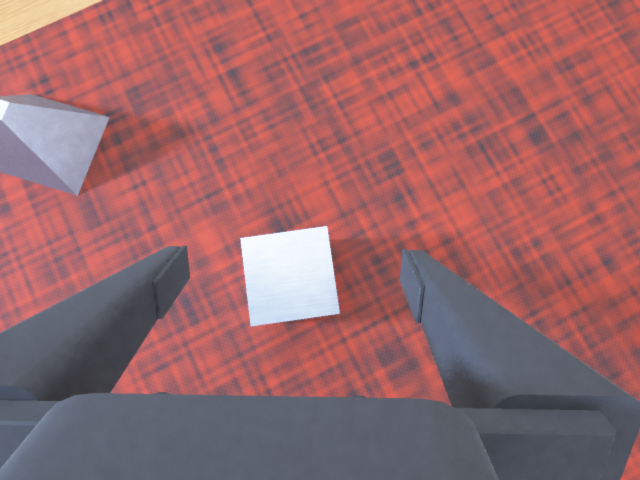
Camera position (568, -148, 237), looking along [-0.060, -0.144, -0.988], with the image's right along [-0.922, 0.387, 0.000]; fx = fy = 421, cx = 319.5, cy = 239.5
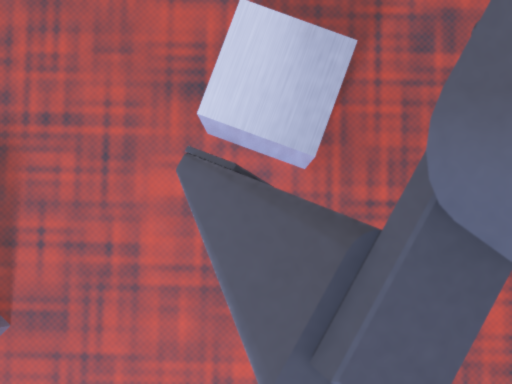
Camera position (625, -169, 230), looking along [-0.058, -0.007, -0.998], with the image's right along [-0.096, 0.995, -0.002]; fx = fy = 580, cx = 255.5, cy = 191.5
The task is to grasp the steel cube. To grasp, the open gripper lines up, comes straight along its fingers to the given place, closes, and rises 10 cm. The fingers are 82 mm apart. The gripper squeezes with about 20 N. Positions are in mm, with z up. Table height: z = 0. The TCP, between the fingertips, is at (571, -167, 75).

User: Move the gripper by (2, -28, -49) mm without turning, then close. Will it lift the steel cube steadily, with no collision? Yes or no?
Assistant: Yes
